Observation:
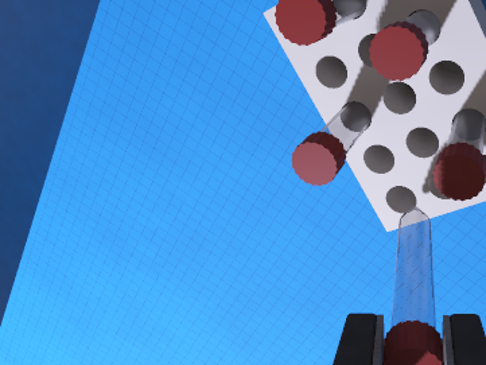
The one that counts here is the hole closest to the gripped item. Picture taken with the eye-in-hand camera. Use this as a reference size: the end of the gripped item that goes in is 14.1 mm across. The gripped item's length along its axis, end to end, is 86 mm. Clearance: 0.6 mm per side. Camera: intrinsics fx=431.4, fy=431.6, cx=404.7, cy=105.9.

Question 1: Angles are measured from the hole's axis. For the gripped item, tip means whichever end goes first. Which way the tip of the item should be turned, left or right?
It should be turned to the right.

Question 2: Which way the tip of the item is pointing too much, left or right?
It points too much to the left.

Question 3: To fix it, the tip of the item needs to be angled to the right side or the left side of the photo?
It needs to be angled to the right side.

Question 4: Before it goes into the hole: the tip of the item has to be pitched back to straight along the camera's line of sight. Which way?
Toward the lens

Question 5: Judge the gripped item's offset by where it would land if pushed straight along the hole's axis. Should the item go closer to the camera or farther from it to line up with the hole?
Farther

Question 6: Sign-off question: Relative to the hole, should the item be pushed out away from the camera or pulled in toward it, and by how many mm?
Out away from the camera, 2.5 mm

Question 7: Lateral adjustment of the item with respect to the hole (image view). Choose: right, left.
Left

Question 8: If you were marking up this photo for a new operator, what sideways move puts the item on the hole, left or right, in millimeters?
Left, 7.7 mm

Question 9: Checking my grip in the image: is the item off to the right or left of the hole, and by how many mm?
Right, 7.7 mm
